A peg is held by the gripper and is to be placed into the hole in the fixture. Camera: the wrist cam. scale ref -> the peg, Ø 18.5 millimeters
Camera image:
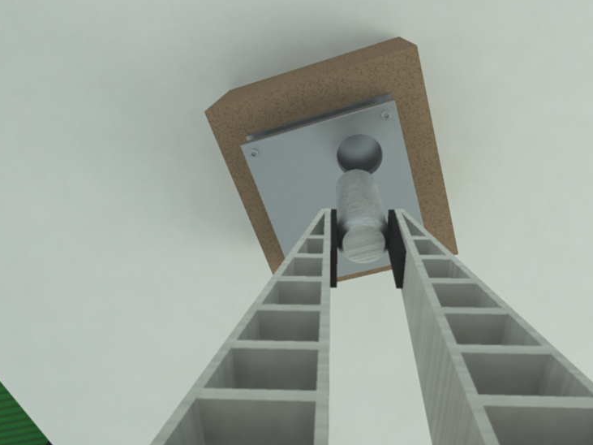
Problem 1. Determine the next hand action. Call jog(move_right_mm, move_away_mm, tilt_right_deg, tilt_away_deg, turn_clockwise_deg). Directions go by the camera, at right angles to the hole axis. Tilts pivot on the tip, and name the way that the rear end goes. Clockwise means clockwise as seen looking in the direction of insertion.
jog(3.6, -5.1, 0, 0, 0)
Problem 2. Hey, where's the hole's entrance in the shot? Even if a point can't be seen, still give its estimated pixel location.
[359, 156]
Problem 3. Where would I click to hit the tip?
[356, 187]
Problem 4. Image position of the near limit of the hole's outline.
[356, 134]
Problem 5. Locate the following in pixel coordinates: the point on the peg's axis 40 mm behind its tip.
[362, 231]
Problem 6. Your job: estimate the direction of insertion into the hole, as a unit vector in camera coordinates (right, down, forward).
[0.04, -0.42, 0.91]
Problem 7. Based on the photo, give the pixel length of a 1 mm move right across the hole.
2.0
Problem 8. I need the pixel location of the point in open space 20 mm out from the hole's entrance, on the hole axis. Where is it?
[362, 171]
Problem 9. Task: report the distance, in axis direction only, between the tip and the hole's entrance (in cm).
2.51 cm
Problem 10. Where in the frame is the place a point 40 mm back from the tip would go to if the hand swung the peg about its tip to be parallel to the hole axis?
[362, 231]
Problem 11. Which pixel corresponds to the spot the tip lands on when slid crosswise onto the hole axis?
[362, 175]
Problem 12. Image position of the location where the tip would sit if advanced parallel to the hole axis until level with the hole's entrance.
[353, 166]
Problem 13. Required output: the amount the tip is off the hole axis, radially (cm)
0.62 cm
